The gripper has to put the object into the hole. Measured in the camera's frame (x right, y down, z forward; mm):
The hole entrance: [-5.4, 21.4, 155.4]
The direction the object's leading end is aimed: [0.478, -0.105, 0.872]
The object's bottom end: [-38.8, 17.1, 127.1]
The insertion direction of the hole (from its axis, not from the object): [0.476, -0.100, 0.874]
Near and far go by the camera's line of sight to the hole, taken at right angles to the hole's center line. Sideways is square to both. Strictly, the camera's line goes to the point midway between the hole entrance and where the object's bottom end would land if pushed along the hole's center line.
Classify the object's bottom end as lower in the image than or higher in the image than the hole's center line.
Higher

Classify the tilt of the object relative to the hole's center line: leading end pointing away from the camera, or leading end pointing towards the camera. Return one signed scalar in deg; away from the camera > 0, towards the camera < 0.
0

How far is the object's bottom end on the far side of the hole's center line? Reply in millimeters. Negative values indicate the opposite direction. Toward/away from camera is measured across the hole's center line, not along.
+12

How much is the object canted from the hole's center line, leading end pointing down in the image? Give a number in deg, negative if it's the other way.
0
